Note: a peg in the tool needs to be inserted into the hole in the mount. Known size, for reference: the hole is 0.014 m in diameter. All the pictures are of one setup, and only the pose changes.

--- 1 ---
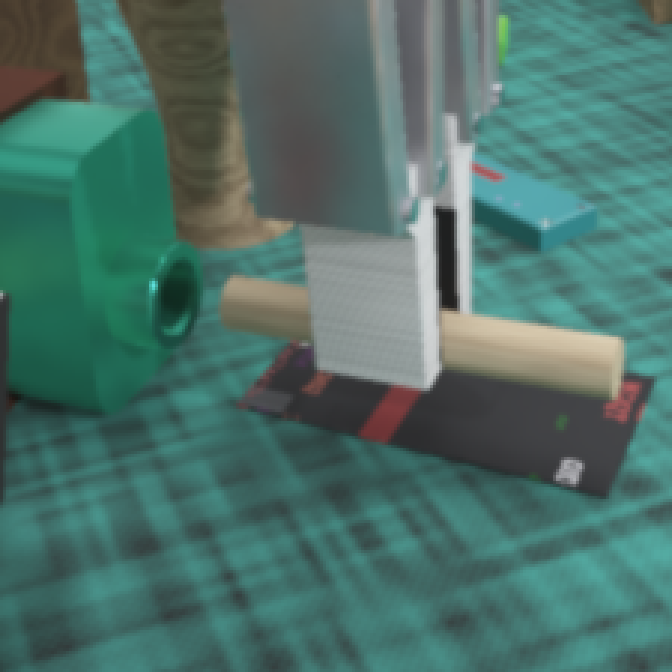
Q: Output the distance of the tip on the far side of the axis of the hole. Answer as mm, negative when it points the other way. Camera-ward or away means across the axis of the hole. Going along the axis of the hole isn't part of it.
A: 4.9
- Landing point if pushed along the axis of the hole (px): [189, 294]

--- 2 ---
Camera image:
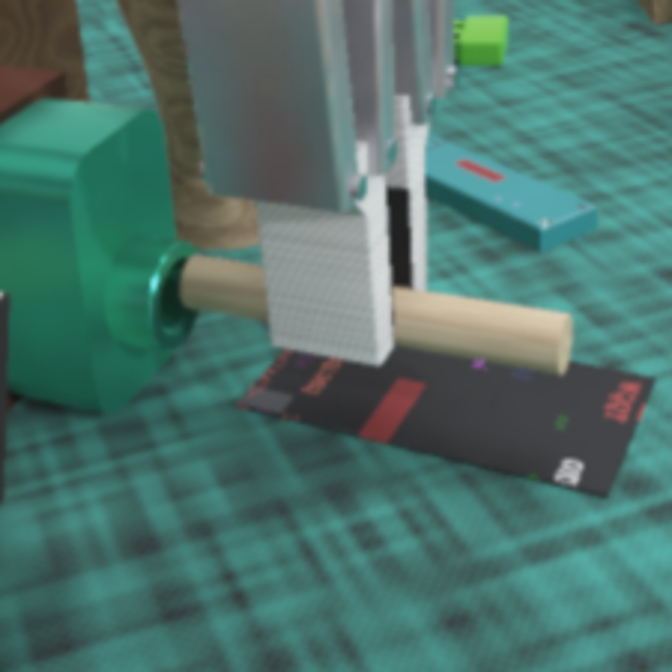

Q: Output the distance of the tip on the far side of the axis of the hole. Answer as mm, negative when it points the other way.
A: 5.2
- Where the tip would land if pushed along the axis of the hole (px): [192, 281]

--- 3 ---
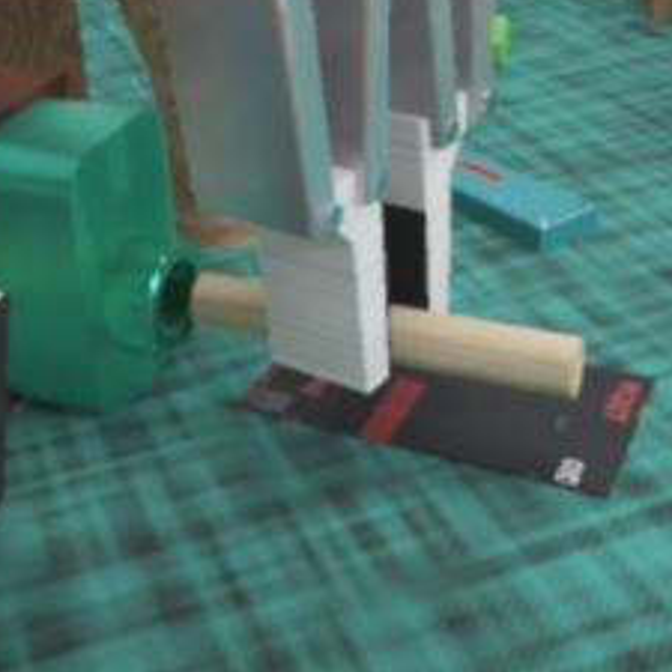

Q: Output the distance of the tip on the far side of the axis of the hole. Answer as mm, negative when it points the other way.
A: 6.2
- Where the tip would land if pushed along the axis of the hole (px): [191, 296]

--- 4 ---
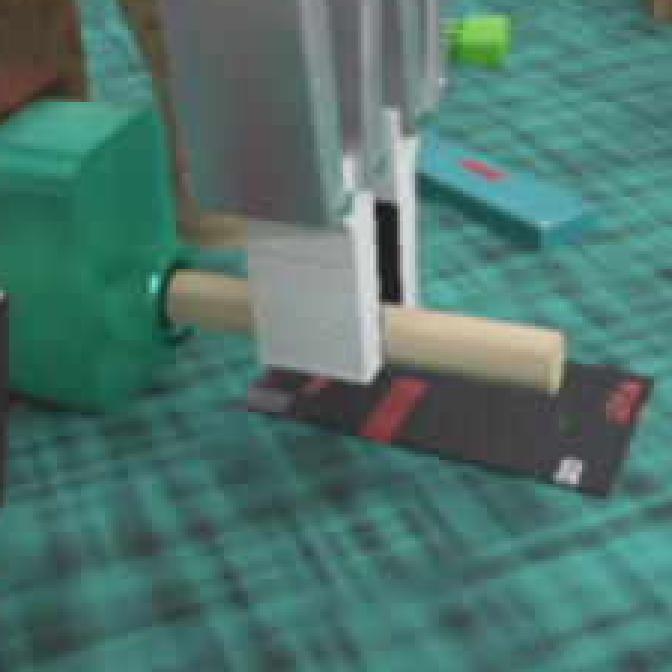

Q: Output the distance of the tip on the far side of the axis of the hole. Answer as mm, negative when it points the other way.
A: 0.0
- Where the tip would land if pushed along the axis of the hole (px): [178, 296]

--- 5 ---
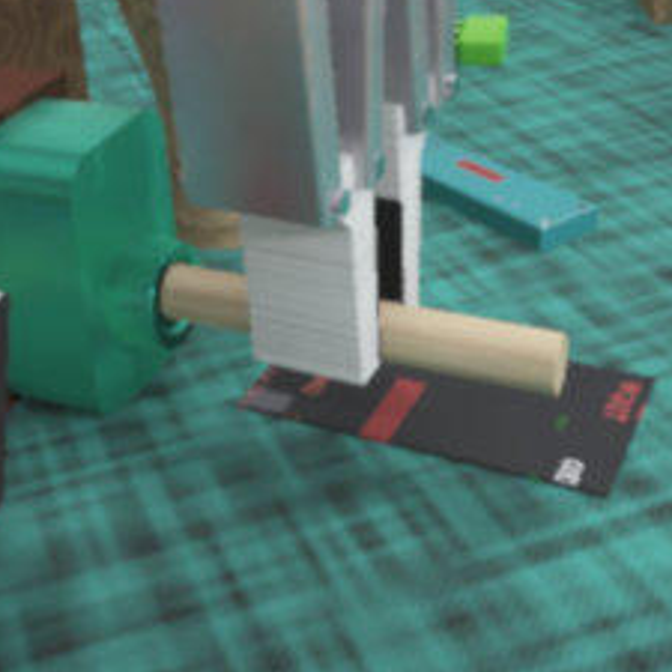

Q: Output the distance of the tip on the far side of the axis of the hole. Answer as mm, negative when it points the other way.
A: -5.0
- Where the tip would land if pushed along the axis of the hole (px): [168, 289]

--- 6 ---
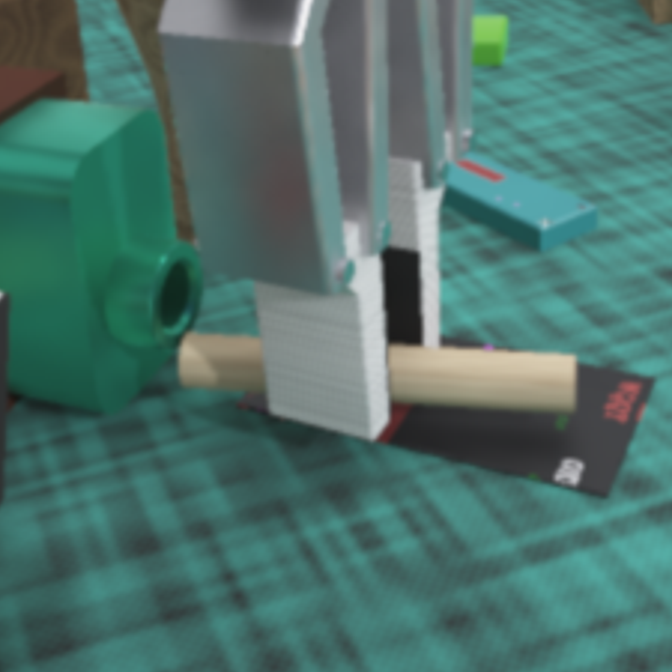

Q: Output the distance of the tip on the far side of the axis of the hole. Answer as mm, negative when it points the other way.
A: 5.2
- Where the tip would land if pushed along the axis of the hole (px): [178, 358]

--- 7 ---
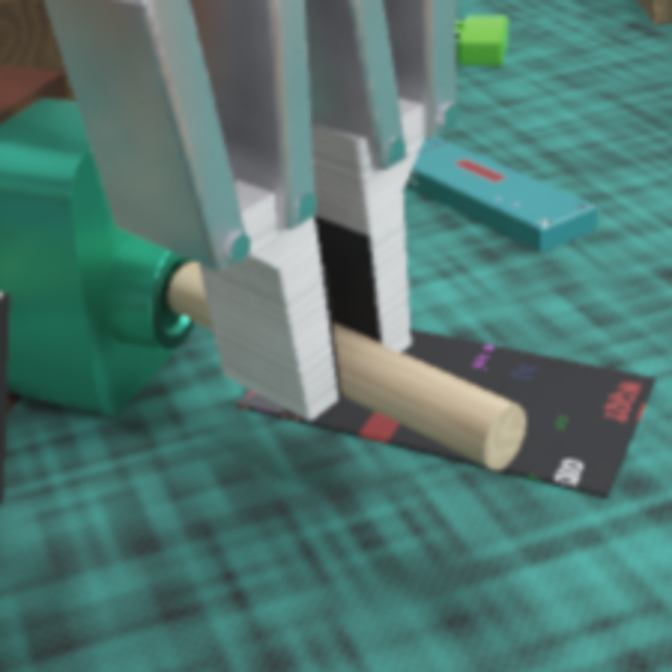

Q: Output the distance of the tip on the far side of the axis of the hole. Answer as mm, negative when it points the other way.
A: -1.6
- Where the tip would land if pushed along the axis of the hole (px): [176, 286]

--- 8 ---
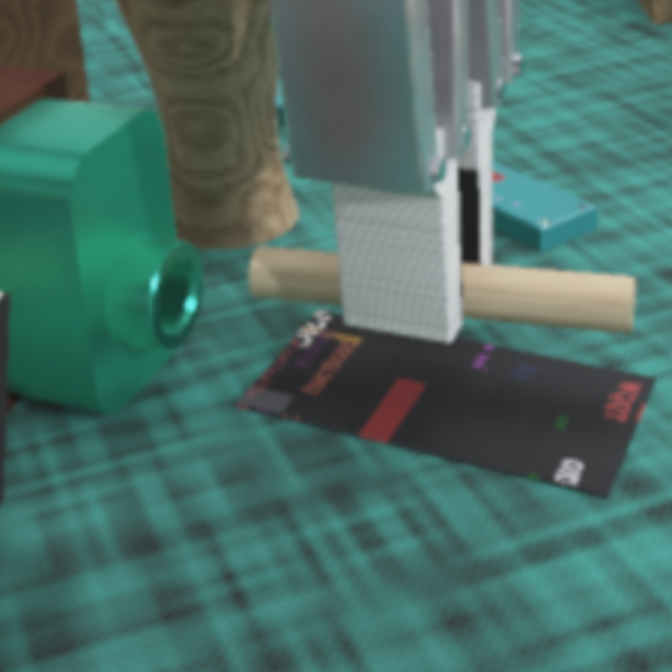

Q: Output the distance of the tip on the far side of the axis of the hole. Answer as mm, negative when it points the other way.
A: 18.3
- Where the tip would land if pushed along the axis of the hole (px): [221, 266]
